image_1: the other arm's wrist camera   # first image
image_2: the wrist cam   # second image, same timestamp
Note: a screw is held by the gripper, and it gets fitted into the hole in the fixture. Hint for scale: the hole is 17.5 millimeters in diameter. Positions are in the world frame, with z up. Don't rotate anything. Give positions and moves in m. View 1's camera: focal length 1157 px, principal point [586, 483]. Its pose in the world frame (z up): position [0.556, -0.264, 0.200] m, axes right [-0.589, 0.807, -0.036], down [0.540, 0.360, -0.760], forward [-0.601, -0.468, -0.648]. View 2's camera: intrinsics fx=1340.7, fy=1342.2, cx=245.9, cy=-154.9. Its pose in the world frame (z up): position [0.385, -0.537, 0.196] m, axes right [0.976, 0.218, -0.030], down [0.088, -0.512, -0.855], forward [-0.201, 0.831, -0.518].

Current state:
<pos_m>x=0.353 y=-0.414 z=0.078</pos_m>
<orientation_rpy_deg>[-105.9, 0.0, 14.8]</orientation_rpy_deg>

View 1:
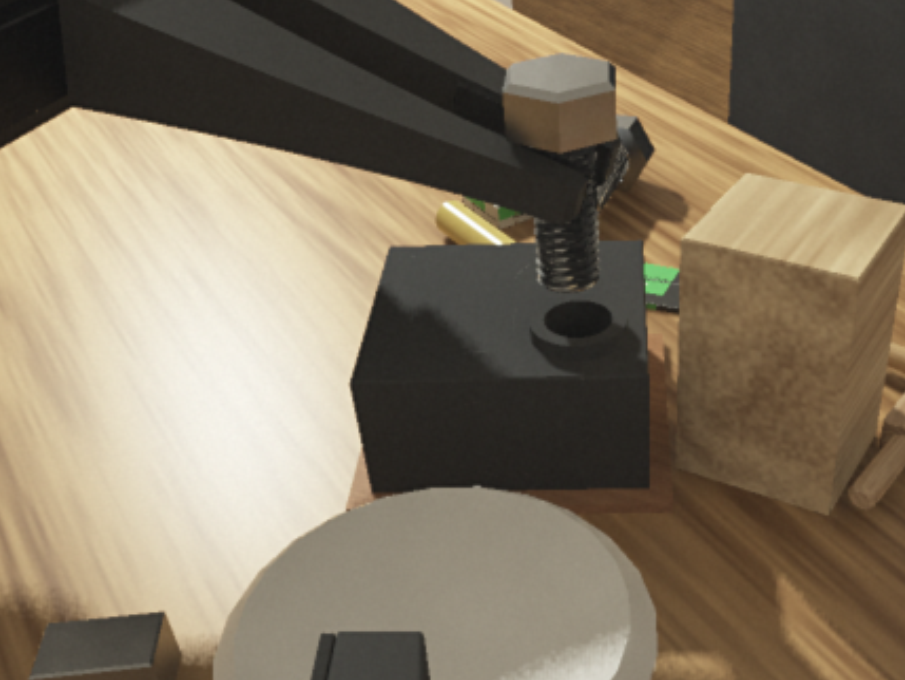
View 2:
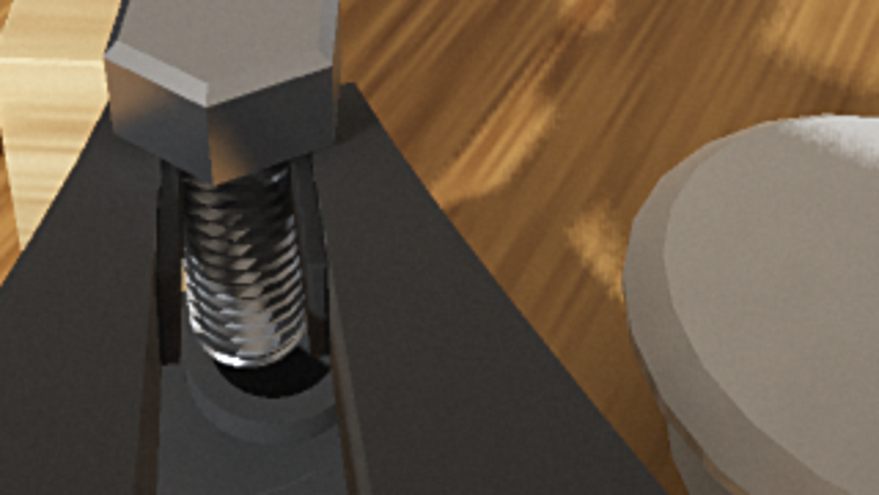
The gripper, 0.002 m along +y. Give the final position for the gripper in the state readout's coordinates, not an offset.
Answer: x=0.353 y=-0.412 z=0.078
